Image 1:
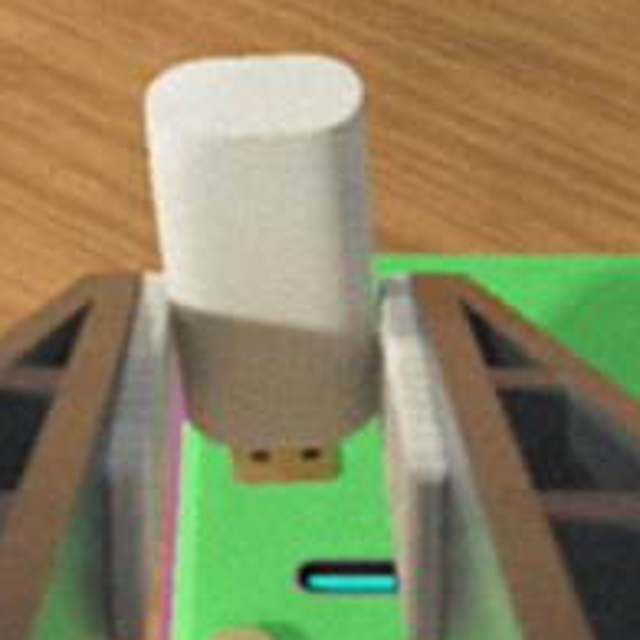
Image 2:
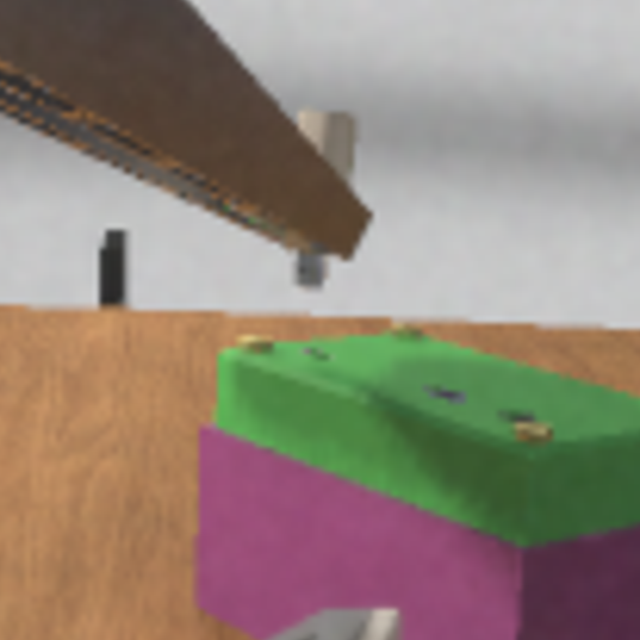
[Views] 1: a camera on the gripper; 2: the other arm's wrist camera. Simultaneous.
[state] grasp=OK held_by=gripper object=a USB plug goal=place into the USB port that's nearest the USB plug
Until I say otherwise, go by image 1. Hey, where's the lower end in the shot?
(288, 473)
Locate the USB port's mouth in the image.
(352, 576)
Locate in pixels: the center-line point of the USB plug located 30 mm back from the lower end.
(259, 158)
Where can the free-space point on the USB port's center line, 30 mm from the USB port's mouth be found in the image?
(357, 326)
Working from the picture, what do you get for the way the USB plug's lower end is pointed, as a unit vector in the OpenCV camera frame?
[0.07, 0.79, 0.61]
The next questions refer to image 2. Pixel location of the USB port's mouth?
(316, 353)
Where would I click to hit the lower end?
(308, 288)
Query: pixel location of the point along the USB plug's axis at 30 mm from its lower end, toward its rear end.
(325, 138)
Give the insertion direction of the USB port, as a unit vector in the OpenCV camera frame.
[-0.10, 0.96, 0.25]
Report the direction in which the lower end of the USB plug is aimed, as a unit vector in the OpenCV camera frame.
[-0.13, 0.98, 0.13]
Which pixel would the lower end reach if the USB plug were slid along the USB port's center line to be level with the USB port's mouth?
(304, 349)
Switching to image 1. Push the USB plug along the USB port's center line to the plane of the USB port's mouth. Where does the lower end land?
(290, 568)
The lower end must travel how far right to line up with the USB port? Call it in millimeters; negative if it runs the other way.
4.9
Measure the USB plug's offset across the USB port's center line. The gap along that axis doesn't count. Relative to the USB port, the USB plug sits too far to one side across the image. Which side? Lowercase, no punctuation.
left
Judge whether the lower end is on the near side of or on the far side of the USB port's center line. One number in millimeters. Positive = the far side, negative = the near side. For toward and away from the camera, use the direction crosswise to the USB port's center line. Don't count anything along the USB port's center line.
0.7
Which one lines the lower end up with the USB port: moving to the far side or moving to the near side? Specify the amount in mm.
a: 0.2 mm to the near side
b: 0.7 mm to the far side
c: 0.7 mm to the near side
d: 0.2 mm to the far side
c
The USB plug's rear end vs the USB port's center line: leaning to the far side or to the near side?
Far side
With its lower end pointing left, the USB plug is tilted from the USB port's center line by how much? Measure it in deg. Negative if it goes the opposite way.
-3
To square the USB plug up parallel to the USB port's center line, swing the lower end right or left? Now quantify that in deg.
Left, 3°
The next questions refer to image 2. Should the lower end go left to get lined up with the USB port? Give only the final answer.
No
